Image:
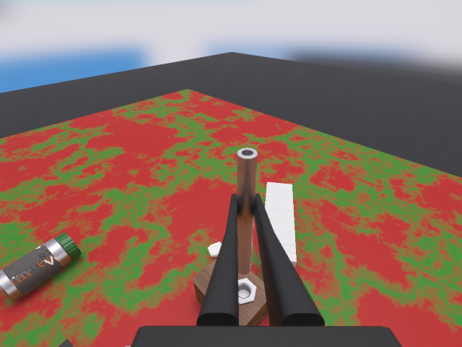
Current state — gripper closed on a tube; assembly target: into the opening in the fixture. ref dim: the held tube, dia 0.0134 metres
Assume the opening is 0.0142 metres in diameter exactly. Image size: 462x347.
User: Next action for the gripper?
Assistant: It's lined up and straight, so guide it straight in.
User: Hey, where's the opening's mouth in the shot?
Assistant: (243, 290)
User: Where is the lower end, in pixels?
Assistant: (244, 268)
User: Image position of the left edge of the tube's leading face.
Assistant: (237, 267)
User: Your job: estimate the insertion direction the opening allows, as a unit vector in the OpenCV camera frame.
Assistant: [0.01, 0.82, 0.58]
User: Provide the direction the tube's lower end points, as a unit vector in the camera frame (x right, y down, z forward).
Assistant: [0.01, 0.82, 0.58]
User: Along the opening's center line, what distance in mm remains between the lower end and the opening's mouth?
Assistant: 41 mm
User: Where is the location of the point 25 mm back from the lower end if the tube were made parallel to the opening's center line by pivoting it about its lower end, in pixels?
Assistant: (244, 251)
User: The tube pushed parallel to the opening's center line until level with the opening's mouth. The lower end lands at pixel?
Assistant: (243, 290)
